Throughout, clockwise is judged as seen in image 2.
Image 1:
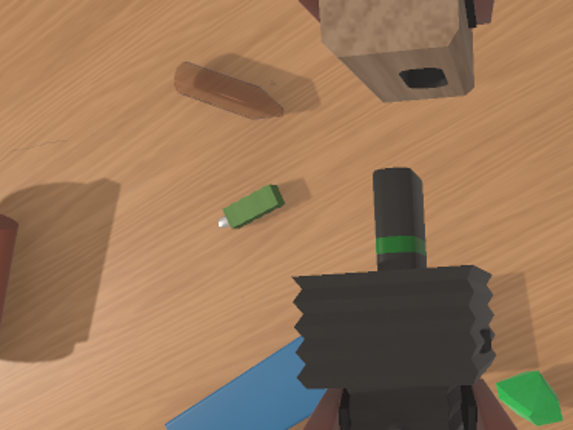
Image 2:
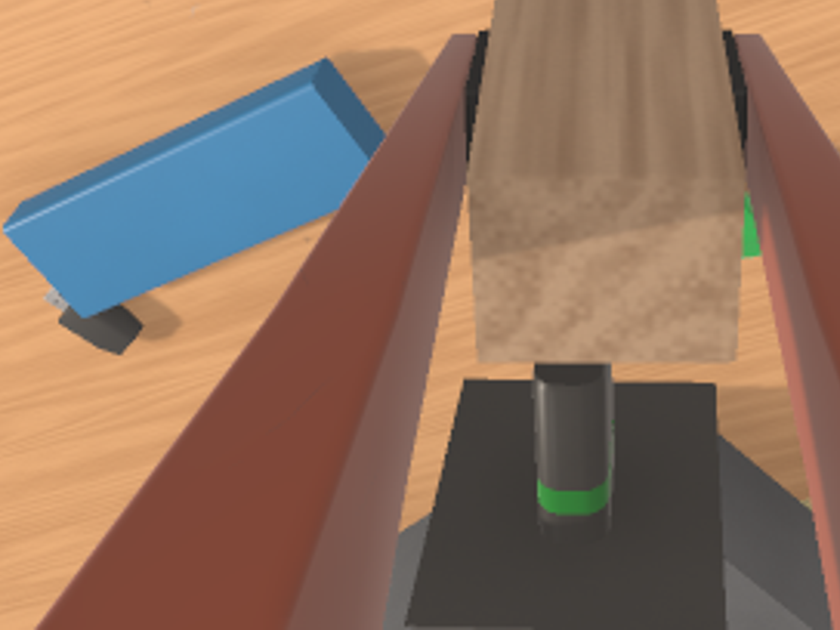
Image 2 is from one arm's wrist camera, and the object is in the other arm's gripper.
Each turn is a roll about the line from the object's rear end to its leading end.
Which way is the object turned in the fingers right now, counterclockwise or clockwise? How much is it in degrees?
13° clockwise
